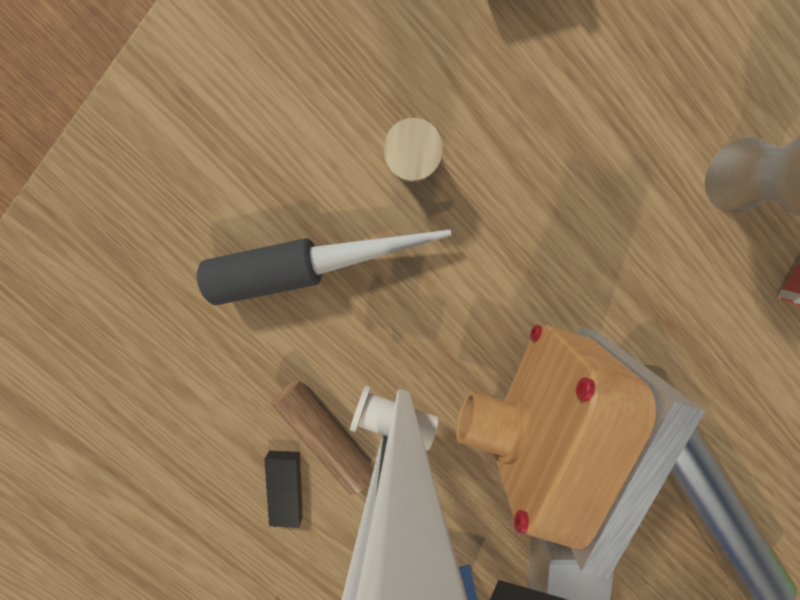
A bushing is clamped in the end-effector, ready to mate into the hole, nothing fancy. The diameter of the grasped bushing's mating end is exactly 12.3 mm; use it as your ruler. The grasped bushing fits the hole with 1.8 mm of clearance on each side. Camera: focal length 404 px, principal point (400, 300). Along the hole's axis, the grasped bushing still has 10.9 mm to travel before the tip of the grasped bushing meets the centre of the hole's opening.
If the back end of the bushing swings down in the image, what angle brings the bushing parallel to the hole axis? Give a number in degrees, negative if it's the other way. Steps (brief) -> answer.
Leading end at (432, 433)
20 mm back along its center line: (380, 415)
If it were straight, that would be at (379, 417)
The difference has a component of 2.3 px up in the image
At about 2.87 px/mm, that's 2.3 / 2.87 = 0.8 mm
Its back end leans asin(0.8 / 20) = 2° that way, so its leading end points down in the image
Final answer: +2

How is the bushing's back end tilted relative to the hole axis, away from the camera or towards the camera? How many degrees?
Away, 3°

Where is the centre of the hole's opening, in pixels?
(465, 416)

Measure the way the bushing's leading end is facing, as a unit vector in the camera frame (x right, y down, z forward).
[0.95, 0.32, -0.02]

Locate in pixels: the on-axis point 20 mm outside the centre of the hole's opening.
(414, 400)

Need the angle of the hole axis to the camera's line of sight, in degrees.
74°

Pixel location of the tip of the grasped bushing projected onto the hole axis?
(437, 407)

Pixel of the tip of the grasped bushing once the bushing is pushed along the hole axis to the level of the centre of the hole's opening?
(461, 441)
